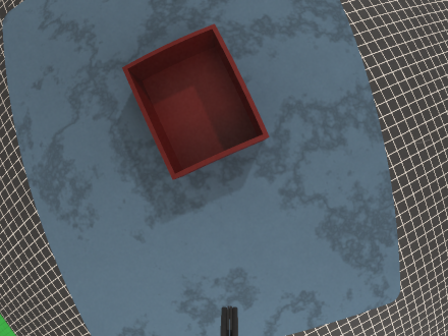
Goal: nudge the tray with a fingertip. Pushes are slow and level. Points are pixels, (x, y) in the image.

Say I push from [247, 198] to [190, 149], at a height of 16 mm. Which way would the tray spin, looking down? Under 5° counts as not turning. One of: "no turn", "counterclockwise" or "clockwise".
clockwise
